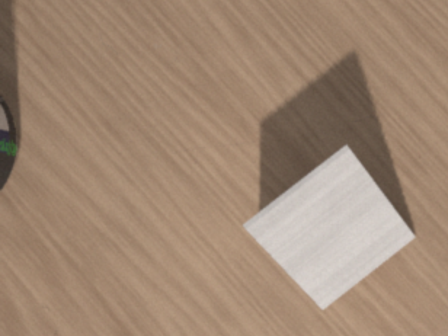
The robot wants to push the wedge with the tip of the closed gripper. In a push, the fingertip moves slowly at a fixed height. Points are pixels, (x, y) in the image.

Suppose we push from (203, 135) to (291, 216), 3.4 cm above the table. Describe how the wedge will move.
It slides, and turns counterclockwise by about 20° (seen from above).
